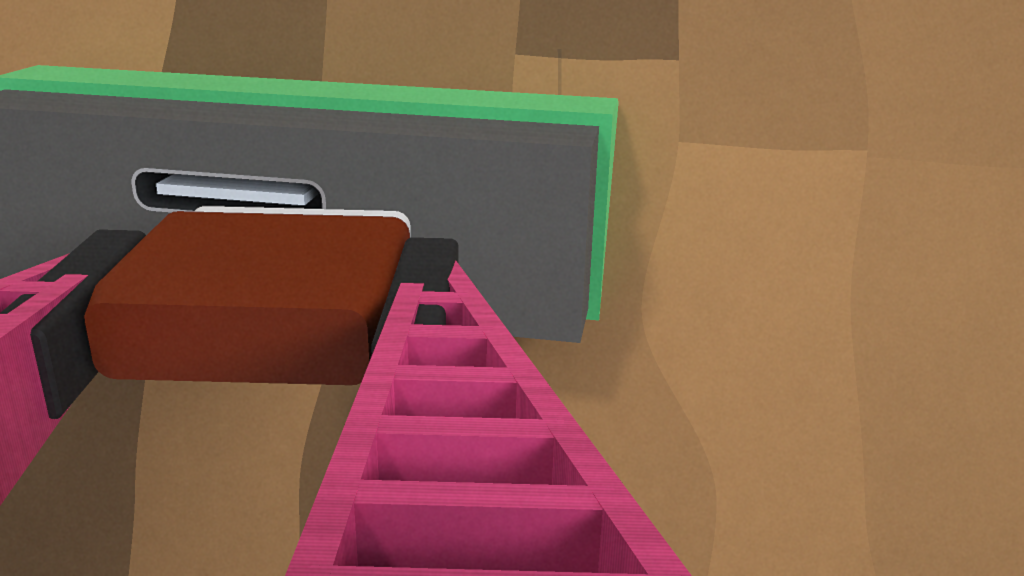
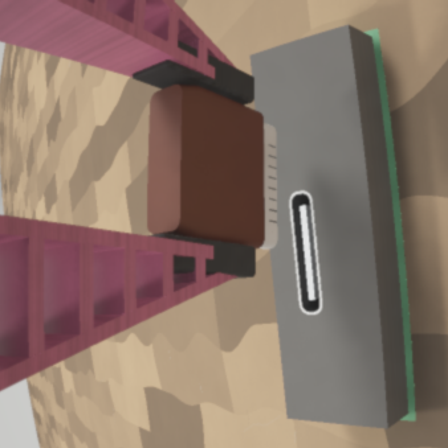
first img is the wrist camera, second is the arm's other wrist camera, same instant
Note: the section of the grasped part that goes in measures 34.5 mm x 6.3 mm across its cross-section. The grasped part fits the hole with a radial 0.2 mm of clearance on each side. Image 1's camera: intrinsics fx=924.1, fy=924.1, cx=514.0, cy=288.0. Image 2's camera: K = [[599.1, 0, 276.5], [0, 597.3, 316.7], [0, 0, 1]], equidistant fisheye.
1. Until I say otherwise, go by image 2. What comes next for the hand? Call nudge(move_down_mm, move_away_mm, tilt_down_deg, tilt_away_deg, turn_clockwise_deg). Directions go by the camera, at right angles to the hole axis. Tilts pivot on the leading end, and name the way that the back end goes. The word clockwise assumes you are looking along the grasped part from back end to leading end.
nudge(19.3, -2.0, 9, 1, 0)
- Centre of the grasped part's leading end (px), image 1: (301, 226)
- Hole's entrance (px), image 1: (227, 195)
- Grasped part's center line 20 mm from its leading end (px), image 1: (269, 279)
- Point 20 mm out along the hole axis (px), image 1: (170, 233)
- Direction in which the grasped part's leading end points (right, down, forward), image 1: [0.02, -0.42, 0.91]
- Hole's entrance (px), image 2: (305, 253)
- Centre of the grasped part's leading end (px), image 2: (267, 186)
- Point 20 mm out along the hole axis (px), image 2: (264, 258)
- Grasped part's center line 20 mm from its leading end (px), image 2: (219, 172)
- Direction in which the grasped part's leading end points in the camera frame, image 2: [0.57, -0.01, 0.82]
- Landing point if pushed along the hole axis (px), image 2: (297, 187)
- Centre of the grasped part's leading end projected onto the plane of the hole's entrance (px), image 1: (332, 199)
